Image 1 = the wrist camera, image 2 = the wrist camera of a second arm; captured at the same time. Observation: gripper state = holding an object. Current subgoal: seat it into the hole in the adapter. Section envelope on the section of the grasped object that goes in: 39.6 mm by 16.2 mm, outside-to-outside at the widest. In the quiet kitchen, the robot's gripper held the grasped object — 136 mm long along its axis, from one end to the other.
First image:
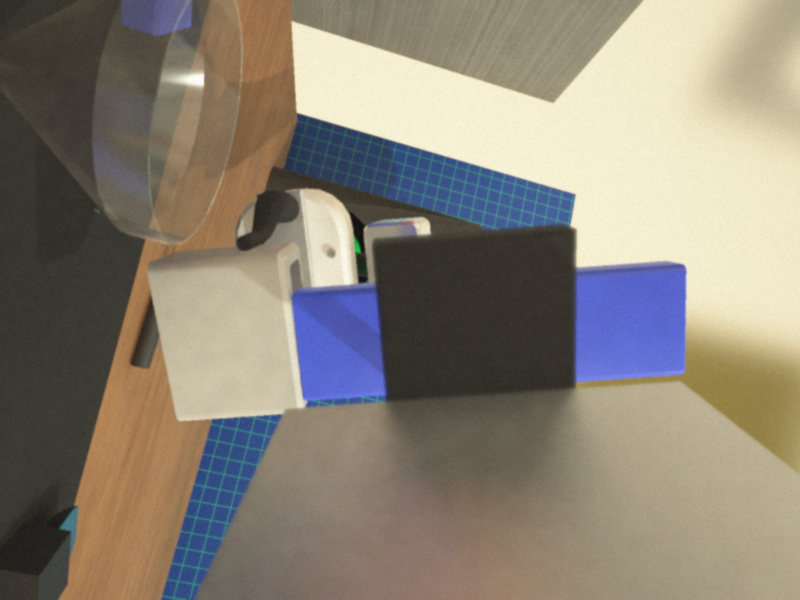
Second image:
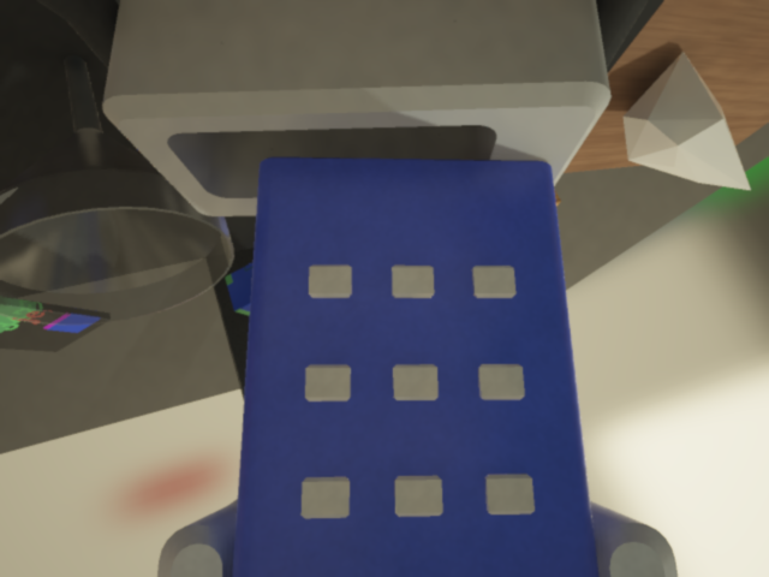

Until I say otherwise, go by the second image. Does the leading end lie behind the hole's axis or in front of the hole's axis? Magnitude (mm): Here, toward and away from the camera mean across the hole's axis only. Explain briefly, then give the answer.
The second image: leading end at (403, 186), hole at (337, 166)
The first image: leading end at (301, 343), hole at (301, 315)
Let g be the gap along the axis, d the offset away from the second image's camera, and s the offset to the right in the second image
s ≈ 9.4 mm
In the second image it looks 2.4 mm out along the axis: 0.87 g + 0.49 d - 0.04 s = 2.4
In the first image it looks -0.5 mm out along the axis: 0.98 g - 0.21 d + 0.04 s = -0.5
Solving: g = 0.2 mm, d = 5.3 mm
=> behind, 5.3 mm
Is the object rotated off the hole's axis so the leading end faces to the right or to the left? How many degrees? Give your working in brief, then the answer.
Leading end at (403, 186)
50 mm back along its center line: (412, 566)
If it were straight, that would be at (412, 566)
The difference has a component of 0.0 px to the right
At about 8.37 px/mm, that's 0.0 / 8.37 = 0.0 mm
Its rear end leans asin(0.0 / 50) = 0° that way
=> 0°
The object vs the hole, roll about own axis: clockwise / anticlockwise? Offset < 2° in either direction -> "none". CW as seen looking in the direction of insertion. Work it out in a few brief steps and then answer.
Across its leading end, its midline runs from (267, 184) to (536, 188)
Matched to the hole, that would run from (270, 189) to (539, 183)
So it's rolled about 4° clockwise
=> clockwise
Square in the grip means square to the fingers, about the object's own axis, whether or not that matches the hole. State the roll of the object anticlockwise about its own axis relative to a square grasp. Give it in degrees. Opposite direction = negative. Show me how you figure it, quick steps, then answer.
Across its leading end, its midline runs from (267, 184) to (536, 188)
Square in the fingers, that would run from (270, 189) to (539, 183)
So it's rolled about 4° clockwise
=> -4
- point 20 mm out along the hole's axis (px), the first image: (354, 311)
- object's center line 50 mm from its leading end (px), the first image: (437, 333)
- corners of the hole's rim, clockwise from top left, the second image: (157, 133), (501, 124), (478, 192), (212, 198)
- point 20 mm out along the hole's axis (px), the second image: (334, 310)
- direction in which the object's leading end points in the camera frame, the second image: [-0.01, -0.96, 0.27]
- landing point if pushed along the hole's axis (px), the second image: (403, 185)
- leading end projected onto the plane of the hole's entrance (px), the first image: (301, 343)
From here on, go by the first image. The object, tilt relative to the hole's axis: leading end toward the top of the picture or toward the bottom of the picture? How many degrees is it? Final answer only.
0°
